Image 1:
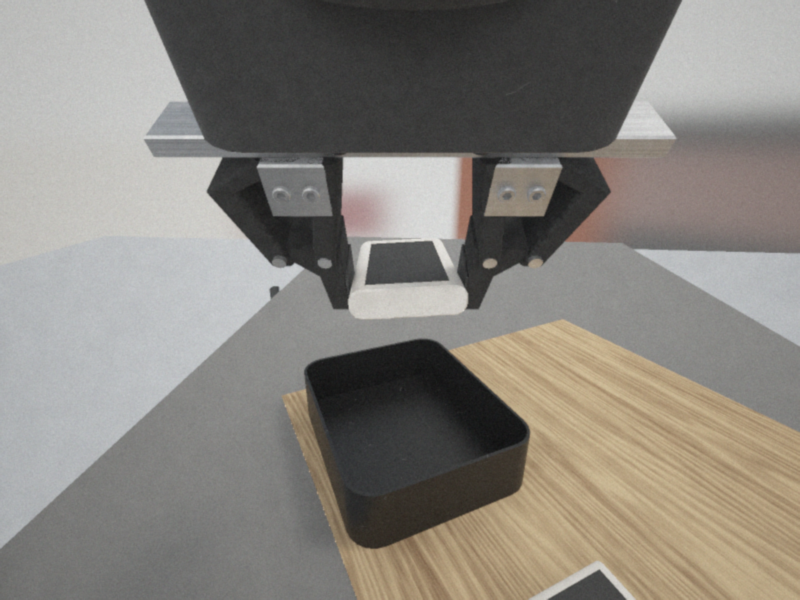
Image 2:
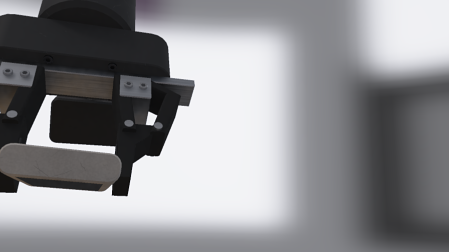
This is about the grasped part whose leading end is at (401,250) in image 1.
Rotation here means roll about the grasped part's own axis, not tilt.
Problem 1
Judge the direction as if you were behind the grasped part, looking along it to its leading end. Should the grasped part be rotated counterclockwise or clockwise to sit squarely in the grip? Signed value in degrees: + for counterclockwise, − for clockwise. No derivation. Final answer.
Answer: -2.6
